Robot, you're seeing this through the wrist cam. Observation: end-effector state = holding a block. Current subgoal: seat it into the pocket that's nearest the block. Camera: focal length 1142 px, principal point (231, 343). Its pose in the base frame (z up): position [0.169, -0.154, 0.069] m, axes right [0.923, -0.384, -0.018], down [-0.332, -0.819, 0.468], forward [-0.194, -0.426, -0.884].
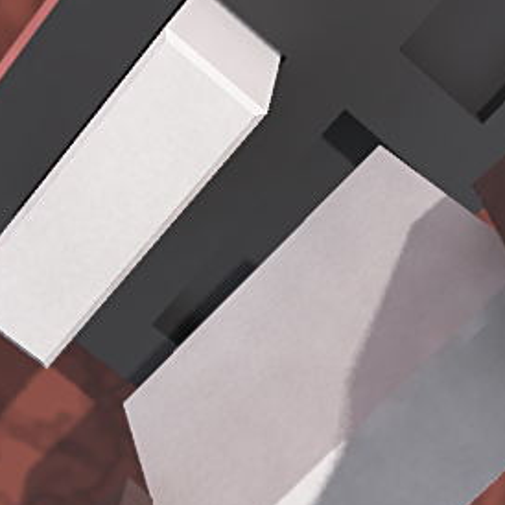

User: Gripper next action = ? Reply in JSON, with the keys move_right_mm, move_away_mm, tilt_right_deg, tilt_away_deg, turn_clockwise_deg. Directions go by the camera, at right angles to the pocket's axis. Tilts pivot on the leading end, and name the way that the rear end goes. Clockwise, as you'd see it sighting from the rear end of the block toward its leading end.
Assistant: {"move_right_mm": -1.2, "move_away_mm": 4.4, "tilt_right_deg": -17, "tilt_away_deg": 2, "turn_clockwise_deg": -6}
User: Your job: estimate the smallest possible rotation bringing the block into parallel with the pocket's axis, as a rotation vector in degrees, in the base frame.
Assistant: [-6, -16, 1]
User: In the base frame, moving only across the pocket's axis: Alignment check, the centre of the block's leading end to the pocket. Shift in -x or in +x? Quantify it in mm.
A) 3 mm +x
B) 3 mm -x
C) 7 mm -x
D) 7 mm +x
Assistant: B
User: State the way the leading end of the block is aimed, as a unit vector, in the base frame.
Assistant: [-0.24, 0.03, -0.97]
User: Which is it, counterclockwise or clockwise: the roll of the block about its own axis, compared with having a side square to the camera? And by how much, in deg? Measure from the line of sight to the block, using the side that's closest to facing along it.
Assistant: counterclockwise, 11 degrees
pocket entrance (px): (284, 255)
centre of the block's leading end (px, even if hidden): (287, 311)
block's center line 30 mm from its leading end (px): (374, 438)
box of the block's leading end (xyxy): [132, 154, 442, 456]
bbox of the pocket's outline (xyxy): [151, 108, 428, 386]
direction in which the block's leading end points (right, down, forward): [-0.22, -0.40, 0.89]
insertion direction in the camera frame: [0.08, -0.42, 0.91]
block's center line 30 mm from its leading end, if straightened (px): (273, 443)
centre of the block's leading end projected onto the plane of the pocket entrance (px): (296, 226)
